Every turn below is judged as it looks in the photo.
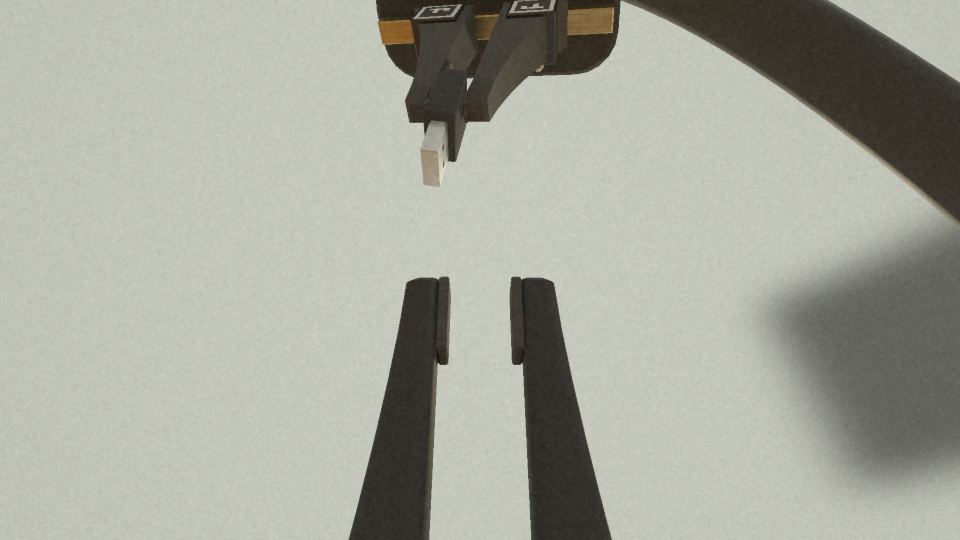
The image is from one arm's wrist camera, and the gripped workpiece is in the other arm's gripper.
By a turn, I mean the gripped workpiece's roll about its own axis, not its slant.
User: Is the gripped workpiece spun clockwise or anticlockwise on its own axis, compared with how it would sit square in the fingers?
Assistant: clockwise
